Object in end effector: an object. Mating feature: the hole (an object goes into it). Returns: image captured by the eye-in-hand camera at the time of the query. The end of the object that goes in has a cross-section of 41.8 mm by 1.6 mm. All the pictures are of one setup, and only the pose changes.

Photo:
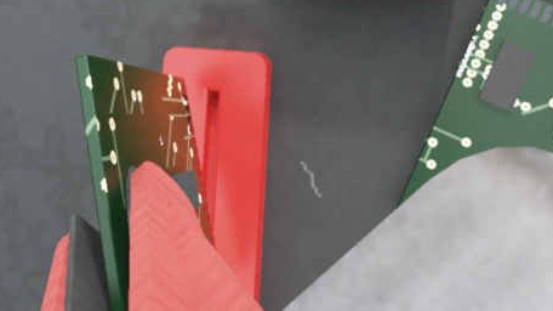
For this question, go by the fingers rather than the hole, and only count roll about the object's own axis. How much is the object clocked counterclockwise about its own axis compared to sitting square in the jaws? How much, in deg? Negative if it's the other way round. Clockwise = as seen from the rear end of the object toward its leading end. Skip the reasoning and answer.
-31.1
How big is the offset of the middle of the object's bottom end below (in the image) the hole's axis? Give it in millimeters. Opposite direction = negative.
-3.6
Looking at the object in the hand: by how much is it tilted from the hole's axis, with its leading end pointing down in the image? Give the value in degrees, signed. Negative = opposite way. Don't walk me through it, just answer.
5.8
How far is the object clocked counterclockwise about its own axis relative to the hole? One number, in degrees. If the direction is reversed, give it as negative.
16.3
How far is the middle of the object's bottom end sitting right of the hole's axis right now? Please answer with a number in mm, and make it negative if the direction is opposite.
1.2
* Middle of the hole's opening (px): (206,196)

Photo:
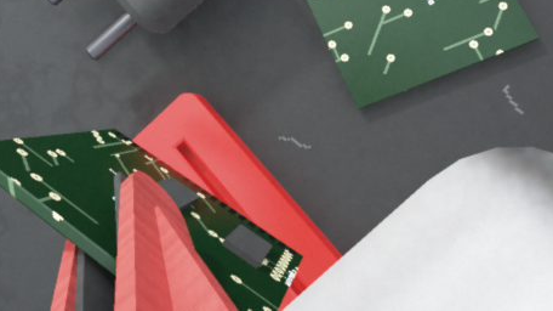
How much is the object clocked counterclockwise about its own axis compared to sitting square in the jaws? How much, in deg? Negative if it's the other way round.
17.7
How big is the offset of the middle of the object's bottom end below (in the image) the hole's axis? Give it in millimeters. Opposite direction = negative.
-8.5
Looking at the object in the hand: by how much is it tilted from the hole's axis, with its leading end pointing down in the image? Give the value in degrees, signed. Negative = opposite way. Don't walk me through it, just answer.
-1.5
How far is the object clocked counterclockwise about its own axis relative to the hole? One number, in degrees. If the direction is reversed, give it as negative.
17.7
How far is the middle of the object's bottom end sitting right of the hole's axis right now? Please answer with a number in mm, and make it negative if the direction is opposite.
-2.2
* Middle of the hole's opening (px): (239,218)

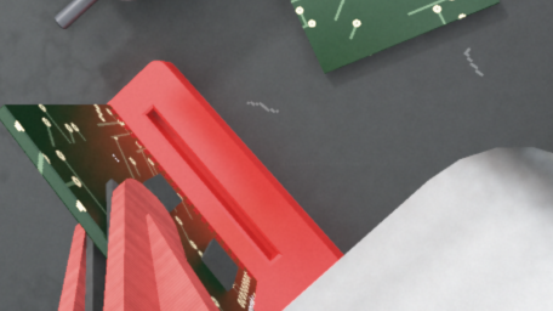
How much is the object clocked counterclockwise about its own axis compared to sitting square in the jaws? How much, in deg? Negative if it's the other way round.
0.0
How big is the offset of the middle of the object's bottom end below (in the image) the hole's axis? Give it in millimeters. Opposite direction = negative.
-2.7
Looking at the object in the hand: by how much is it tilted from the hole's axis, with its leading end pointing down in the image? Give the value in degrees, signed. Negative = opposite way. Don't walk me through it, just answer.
2.8
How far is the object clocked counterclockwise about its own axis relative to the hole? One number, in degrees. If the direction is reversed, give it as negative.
0.0
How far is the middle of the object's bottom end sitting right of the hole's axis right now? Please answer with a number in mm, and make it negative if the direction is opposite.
-1.2
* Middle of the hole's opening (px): (208,181)

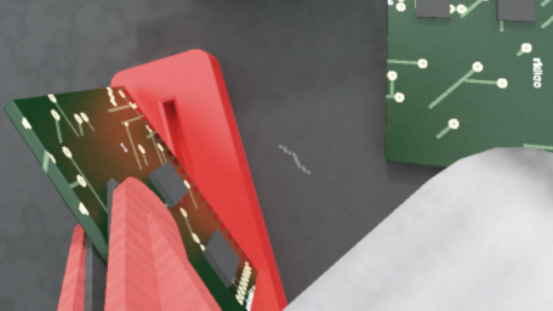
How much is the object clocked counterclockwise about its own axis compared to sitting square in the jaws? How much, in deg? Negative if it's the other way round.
-4.9
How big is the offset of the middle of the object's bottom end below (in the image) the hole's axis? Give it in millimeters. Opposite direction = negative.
-6.4
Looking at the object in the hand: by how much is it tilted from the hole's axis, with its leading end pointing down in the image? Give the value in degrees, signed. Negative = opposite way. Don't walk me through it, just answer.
-4.9
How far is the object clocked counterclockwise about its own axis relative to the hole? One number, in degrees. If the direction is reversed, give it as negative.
21.7
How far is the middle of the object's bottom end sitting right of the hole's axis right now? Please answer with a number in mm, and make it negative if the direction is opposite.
-1.3
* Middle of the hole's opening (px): (195,210)

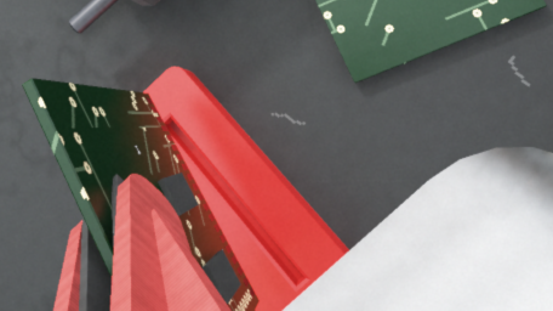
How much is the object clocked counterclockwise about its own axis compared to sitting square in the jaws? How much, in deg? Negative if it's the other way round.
-11.9
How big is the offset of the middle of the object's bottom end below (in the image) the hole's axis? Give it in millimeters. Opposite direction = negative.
-2.8
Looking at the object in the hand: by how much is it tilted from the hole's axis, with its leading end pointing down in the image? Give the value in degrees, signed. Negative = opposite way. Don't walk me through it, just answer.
0.0
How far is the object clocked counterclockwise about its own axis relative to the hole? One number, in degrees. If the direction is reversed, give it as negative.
-11.9
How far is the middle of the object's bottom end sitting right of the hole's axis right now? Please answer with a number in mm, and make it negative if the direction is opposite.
-2.5
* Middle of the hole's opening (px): (229,197)
